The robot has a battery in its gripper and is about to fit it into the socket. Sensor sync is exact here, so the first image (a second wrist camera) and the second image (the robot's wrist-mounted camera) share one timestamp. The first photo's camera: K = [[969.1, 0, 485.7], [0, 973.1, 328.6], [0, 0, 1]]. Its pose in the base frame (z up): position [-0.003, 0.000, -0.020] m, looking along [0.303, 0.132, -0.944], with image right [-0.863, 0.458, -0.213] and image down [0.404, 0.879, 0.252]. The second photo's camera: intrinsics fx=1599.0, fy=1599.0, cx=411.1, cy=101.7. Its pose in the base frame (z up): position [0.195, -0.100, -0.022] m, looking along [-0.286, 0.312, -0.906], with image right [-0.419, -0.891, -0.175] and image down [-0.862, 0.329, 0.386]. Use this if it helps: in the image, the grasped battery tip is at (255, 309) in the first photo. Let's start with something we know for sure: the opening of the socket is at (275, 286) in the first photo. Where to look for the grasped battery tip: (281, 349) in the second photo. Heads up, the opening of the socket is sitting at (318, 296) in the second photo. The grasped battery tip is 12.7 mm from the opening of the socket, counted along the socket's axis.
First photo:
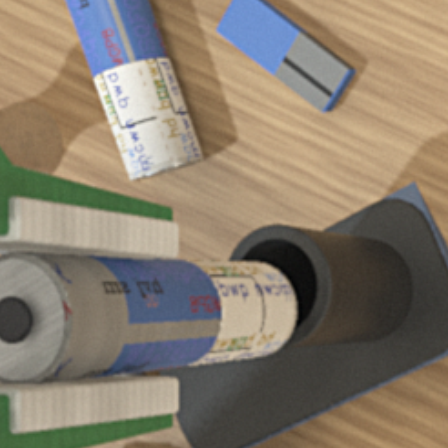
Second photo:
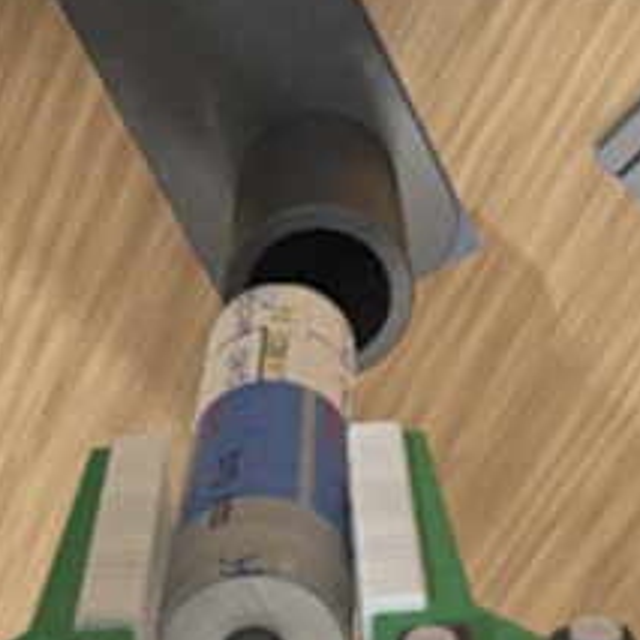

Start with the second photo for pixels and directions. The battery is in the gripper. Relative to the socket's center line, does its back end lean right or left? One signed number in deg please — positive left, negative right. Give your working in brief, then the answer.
Leading end at (281, 349)
50 mm back along its center line: (263, 545)
If it were straight, that would be at (273, 539)
The difference has a component of 9.3 px left
At about 8.69 px/mm, that's 9.3 / 8.69 = 1.1 mm
Its back end leans asin(1.1 / 50) = 1° that way, so its leading end points right
Answer: +1

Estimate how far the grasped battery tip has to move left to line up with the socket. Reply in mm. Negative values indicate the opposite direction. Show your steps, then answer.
Leading end at (281, 349), socket at (318, 296)
Gap along the axis ≈ 12.7 mm
Pushed straight in, it lands at (283, 313)
Its miss has a component of 34.9 px left
Scale that way ≈ 6.56 px/mm
Offset = 34.9 / 6.56 = 5.3 mm
Answer: -5.3

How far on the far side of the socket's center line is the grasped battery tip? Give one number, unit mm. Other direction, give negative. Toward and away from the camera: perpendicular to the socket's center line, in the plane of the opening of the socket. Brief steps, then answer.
The second photo: leading end at (281, 349), socket at (318, 296)
The first photo: leading end at (255, 309), socket at (275, 286)
Let g be the gap along the axis, d the offset away from the second photo's camera, and s the offset to the right in the second photo
s ≈ -5.3 mm
In the second photo it looks 7.6 mm out along the axis: 0.4 g + 0.92 d + 0.02 s = 7.6
In the first photo it looks 4.1 mm out along the axis: 0.52 g - 0.86 d = 4.1
Solving: g = 12.6 mm, d = 2.9 mm
Answer: +2.9
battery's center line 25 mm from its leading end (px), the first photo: (188, 312)
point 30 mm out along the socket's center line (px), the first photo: (199, 283)
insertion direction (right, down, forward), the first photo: [0.32, -0.02, 0.95]
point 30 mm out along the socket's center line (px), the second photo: (319, 386)
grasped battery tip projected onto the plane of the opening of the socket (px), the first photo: (285, 309)

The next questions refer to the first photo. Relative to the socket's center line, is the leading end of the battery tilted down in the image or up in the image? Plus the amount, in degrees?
1° up

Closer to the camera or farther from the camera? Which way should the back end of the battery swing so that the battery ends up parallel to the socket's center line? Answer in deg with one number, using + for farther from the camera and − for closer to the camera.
+1

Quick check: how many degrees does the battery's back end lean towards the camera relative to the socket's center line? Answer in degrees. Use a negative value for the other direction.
+1
